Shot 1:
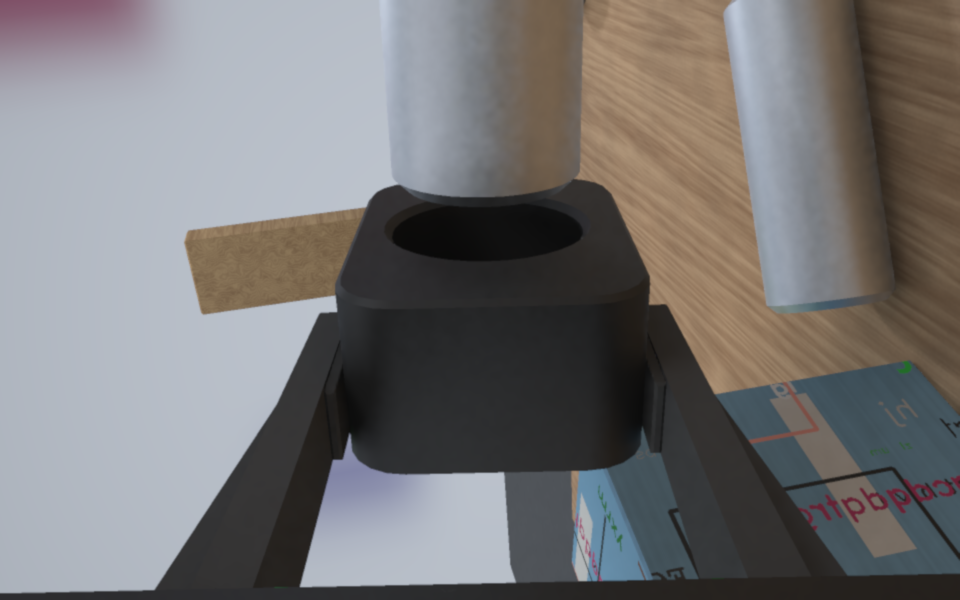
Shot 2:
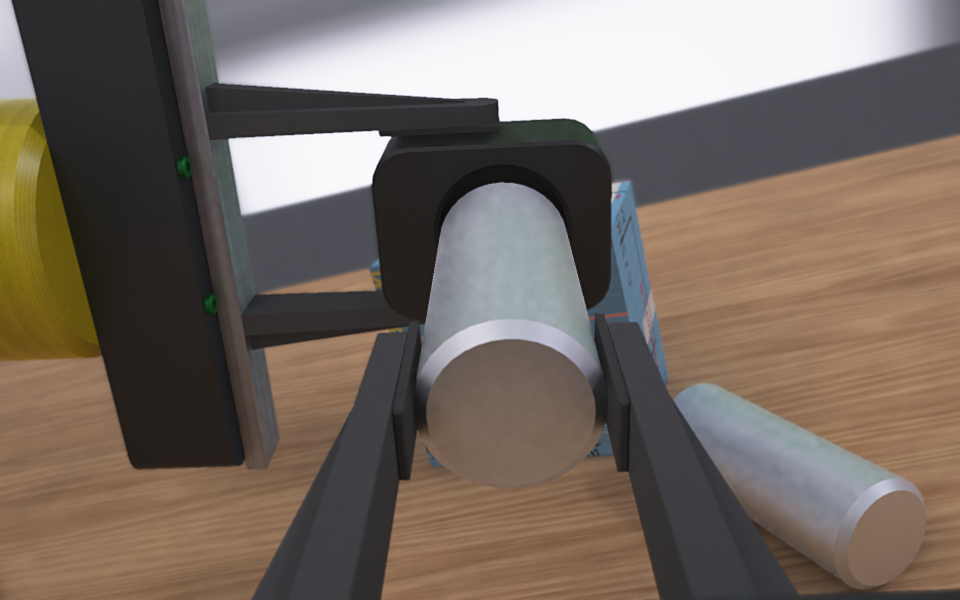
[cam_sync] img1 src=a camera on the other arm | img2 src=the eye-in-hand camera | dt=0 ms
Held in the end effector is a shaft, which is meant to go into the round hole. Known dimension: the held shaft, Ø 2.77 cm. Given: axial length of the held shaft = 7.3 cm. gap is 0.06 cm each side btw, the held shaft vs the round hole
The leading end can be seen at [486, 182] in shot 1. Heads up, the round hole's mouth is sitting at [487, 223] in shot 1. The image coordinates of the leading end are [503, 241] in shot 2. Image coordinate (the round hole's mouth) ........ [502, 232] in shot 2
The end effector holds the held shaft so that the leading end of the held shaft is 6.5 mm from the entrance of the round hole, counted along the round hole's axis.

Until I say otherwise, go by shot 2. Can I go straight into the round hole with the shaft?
Yes. It's lined up and straight, so push it straight in.
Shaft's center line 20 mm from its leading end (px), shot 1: [482, 42]
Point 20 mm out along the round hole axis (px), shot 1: [483, 89]
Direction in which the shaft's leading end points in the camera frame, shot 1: [0.03, 0.91, 0.41]
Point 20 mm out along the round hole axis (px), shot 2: [504, 264]
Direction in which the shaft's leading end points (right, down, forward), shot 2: [0.01, -0.40, 0.92]
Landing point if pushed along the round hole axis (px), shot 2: [502, 232]
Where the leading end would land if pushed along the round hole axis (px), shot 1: [487, 223]
